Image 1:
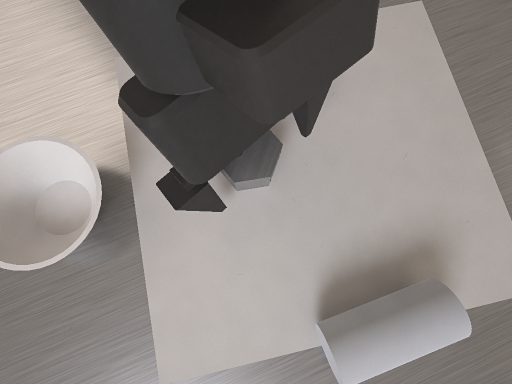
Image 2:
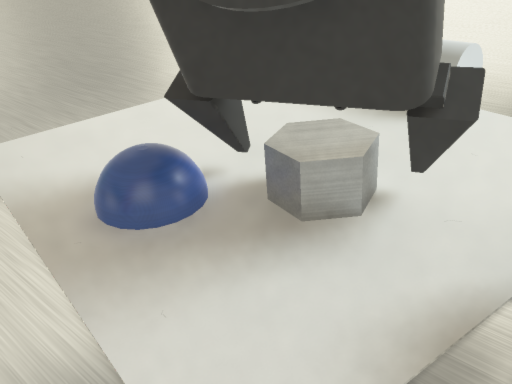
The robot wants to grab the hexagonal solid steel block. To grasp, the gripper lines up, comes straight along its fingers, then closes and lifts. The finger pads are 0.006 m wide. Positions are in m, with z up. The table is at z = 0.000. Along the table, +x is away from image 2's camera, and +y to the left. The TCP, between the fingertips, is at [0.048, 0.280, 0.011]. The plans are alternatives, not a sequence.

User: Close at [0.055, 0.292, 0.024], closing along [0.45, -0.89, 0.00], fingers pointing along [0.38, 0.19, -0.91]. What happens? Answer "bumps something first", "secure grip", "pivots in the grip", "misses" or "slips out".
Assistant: slips out

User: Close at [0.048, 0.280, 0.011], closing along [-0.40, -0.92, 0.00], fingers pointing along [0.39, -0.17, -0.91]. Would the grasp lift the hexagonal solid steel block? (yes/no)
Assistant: yes

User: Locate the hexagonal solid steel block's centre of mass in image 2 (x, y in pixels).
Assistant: [322, 166]

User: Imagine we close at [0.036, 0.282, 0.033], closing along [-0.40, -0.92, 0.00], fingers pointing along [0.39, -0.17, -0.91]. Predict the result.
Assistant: The fingers miss it, and close on air.

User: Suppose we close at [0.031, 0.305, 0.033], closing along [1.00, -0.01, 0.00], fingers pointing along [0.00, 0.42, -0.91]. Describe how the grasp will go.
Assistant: The fingers miss it, and close on air.

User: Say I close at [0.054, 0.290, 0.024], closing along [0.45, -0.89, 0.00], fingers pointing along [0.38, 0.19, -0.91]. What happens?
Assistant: It slips out as the fingers close.

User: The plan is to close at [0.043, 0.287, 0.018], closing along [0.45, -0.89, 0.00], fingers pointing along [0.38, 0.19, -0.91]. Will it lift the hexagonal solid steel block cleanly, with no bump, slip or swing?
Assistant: Yes

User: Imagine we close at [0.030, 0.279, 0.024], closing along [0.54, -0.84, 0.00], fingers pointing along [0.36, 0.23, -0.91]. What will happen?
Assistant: It's held firmly, and lifts cleanly.

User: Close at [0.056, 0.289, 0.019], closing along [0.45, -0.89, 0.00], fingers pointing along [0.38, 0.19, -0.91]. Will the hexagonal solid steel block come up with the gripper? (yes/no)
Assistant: no
